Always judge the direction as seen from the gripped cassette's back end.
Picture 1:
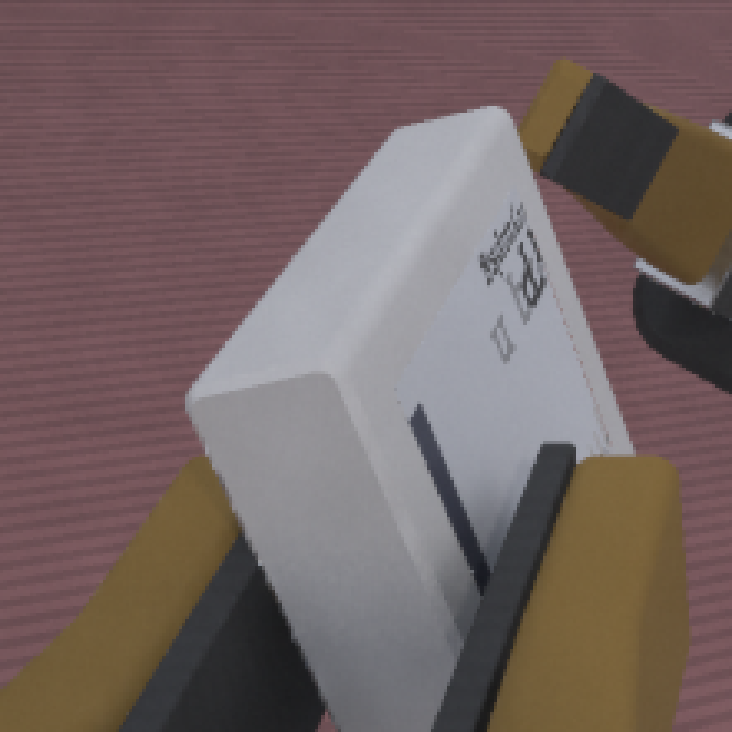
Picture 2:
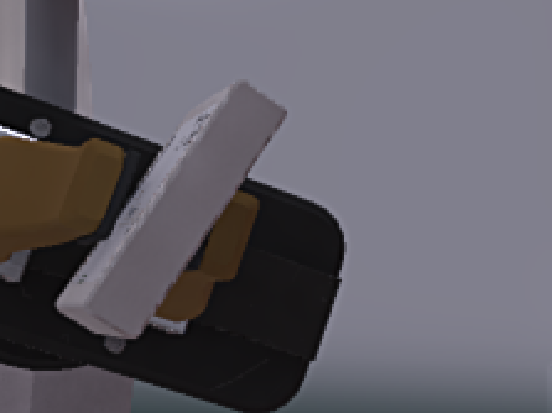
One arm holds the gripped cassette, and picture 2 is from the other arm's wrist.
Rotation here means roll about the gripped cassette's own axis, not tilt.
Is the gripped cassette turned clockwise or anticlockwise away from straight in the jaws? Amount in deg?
Anticlockwise, 14°
